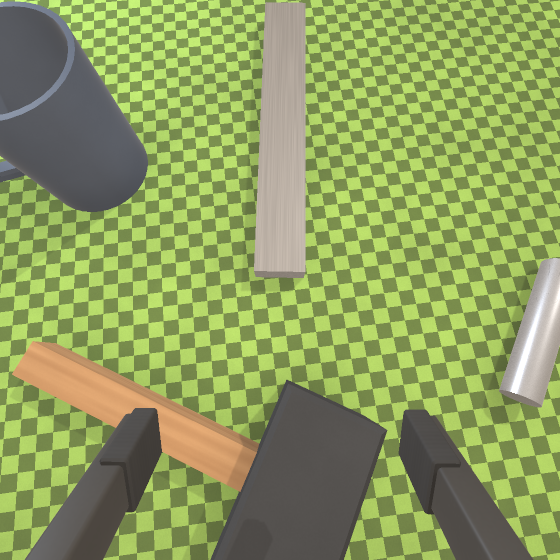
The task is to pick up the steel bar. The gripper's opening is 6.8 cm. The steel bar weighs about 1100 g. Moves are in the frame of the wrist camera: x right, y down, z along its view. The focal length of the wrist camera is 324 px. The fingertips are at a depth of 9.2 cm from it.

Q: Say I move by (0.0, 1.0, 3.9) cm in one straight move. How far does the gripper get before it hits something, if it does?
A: All the way
